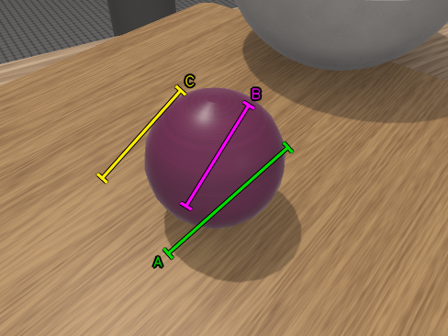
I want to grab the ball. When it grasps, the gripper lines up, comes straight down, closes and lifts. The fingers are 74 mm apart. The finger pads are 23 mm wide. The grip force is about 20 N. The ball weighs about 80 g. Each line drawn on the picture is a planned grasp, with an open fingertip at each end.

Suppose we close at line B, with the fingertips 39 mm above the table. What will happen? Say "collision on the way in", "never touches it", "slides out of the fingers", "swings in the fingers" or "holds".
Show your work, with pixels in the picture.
Open fingertips: (186, 206) and (248, 105)
Way in: clear.
The fingers overlap it by 24 mm from their tips.
Width at the pads: 60 mm
Once gripped, the pads press on it about 10° from head-on.
Weight: about 80 g
Center of mass: (215, 158), 3 mm horizontally from the middle of where it's gripped
The pads can hold that.
Answer: holds
